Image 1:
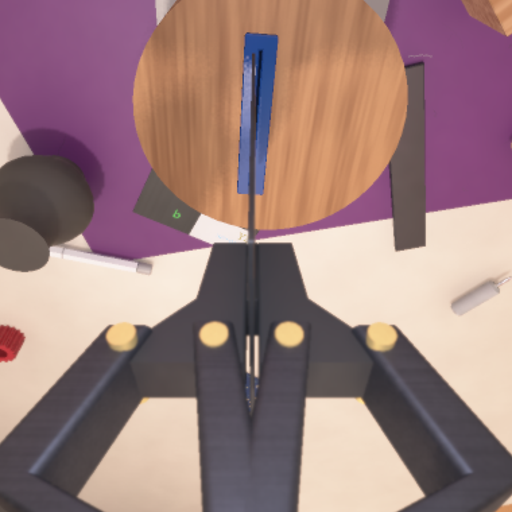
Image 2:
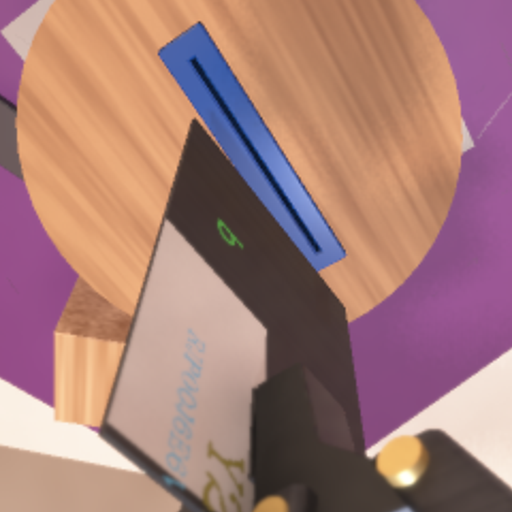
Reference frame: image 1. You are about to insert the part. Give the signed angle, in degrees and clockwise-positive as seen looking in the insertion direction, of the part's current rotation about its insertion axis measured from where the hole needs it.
-4°
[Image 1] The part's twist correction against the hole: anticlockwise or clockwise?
The twist correction is clockwise.
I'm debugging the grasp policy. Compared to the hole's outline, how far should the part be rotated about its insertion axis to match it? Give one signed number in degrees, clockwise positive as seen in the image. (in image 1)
4°
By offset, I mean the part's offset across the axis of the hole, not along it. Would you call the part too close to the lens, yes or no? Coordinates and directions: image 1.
Yes
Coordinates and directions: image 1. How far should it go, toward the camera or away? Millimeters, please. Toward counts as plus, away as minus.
-5.3 mm
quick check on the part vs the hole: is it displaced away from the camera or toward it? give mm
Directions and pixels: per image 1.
toward the camera, 5.3 mm
